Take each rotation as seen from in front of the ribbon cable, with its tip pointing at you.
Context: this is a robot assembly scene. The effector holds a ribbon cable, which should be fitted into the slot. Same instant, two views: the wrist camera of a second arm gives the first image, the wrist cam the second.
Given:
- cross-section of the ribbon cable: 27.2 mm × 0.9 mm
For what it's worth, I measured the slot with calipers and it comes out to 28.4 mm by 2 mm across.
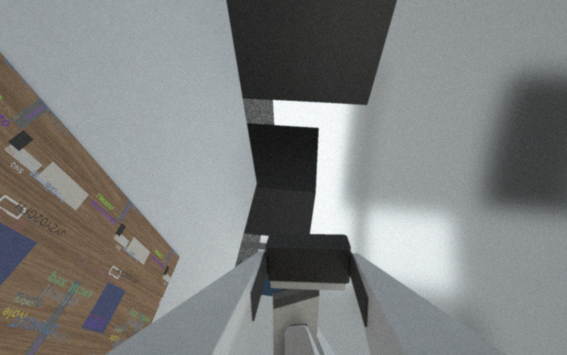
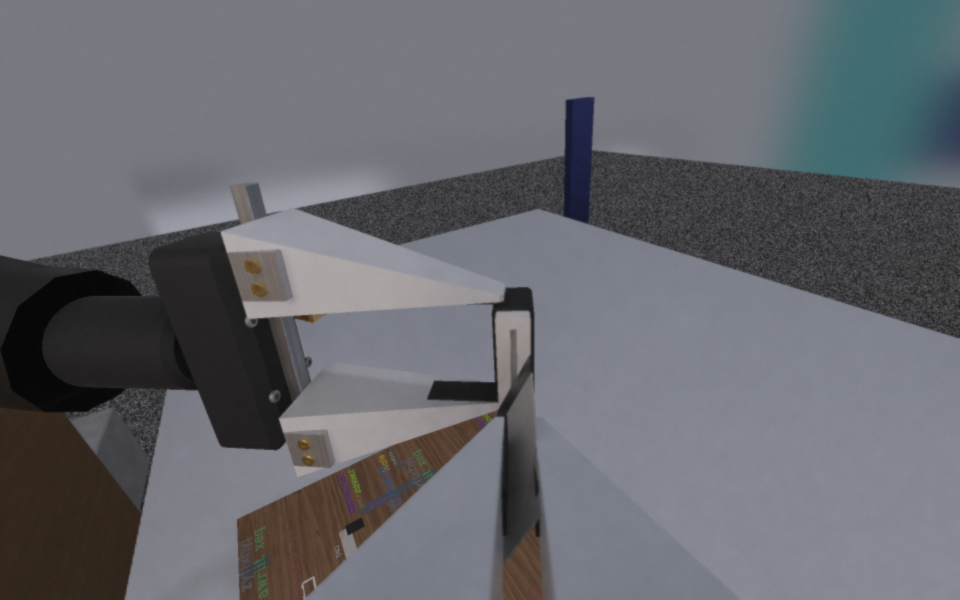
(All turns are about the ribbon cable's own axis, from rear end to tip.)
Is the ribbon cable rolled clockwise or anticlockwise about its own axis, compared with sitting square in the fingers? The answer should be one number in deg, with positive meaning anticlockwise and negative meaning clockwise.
26.0

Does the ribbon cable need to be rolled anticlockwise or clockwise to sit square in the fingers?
clockwise
